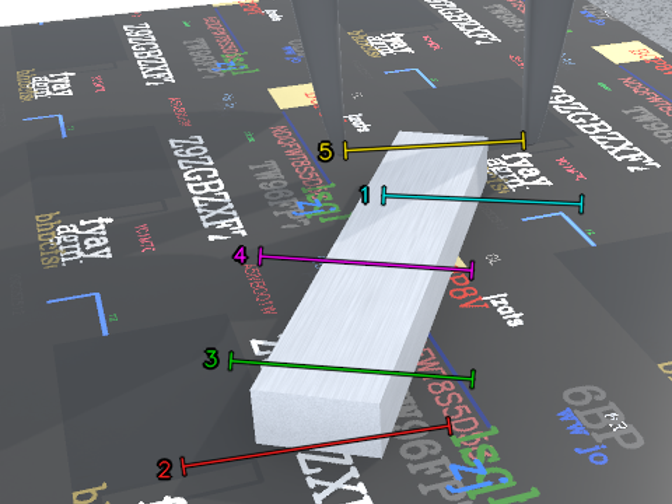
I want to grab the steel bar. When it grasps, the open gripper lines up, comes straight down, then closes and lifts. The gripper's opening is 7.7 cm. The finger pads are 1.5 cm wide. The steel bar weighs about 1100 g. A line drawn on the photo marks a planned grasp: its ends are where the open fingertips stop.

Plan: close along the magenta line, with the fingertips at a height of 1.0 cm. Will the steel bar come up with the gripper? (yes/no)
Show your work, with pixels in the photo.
Open fingertips: (260, 256) and (471, 270)
Way in: clear.
The fingers overlap it by 0.9 cm from their tips.
Width at the pads: 3.8 cm
Once gripped, the pads press on it head-on.
Weight: about 1100 g
Center of mass: (392, 263), 0.2 cm horizontally from the middle of where it's gripped
The pads can hold that.
Answer: yes
